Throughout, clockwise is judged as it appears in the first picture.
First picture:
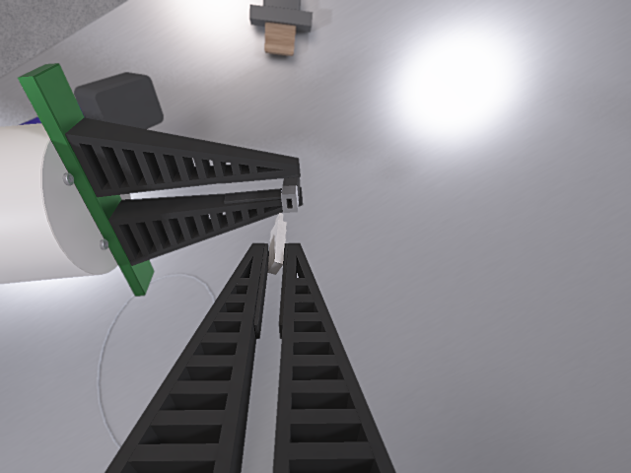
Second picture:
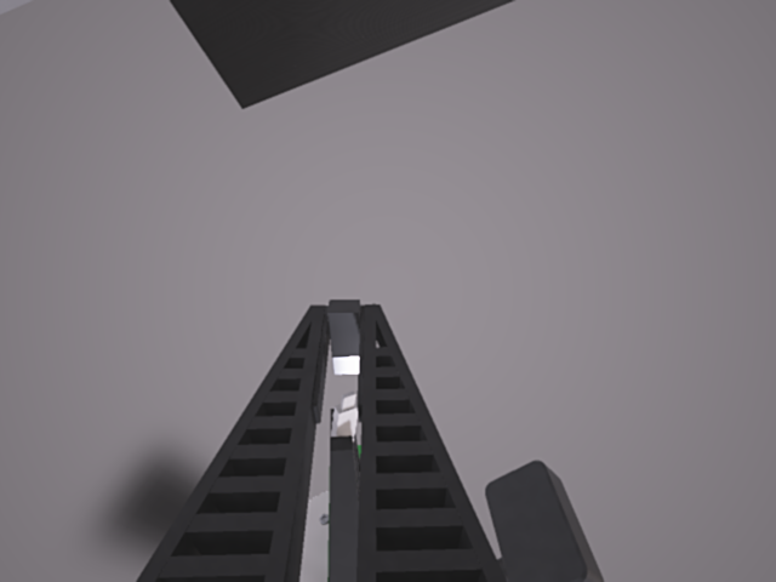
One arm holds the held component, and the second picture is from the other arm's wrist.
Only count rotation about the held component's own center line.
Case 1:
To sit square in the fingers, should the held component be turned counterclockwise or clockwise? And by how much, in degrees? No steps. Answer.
26° counterclockwise
